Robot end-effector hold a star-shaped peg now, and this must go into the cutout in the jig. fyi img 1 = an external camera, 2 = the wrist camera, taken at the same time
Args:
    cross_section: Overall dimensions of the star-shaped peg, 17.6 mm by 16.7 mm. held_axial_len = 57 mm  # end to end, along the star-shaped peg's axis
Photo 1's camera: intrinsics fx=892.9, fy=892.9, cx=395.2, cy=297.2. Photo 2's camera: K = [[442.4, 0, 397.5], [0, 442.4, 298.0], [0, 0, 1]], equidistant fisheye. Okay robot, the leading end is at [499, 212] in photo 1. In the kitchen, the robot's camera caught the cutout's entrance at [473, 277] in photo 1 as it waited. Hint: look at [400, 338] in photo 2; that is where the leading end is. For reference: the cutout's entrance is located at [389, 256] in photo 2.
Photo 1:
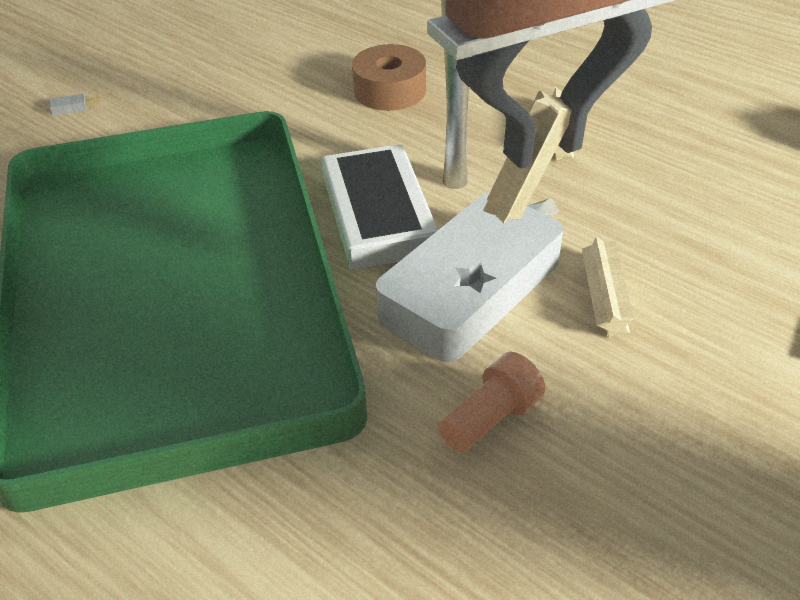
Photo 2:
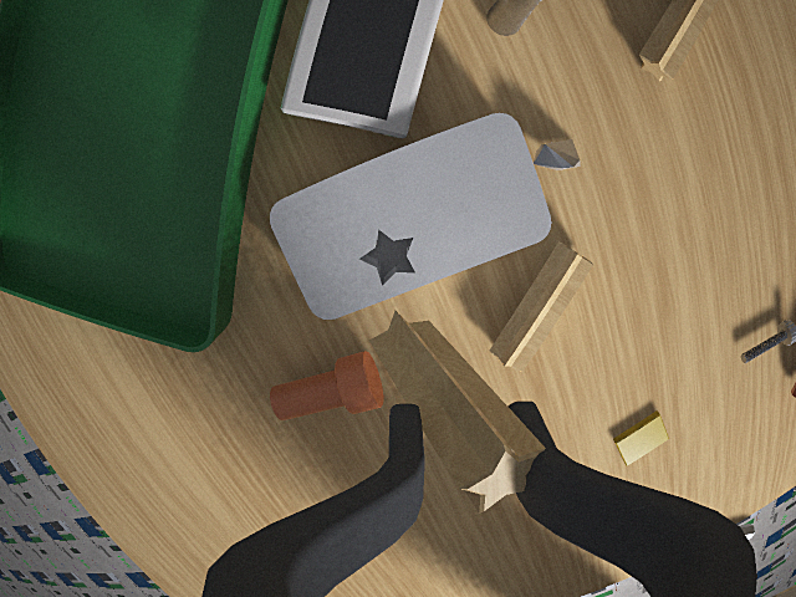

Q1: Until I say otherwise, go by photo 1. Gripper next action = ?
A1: Swing the star-shaped peg's rear end 20° left and 8° toward the camera, pivoting on its leading end. Twist it 11° counterclockwise, as seen from its rear end. Shift the star-shaped peg 10.4 mm left and 6.9 mm away from the camera. Then slide it straight in.
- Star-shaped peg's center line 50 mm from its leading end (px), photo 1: [547, 115]
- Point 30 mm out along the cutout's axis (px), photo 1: [475, 230]
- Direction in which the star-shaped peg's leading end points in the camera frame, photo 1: [-0.32, 0.73, 0.60]
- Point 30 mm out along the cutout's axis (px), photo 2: [385, 280]
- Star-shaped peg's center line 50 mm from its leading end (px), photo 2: [488, 457]
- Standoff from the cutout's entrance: 46.8 mm
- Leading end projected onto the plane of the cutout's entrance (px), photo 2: [402, 287]
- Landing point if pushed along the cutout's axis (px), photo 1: [494, 288]
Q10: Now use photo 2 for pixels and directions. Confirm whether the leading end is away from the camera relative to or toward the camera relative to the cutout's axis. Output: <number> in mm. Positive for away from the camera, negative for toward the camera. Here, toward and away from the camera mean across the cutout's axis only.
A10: 11.0
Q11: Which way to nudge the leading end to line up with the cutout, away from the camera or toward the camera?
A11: Toward
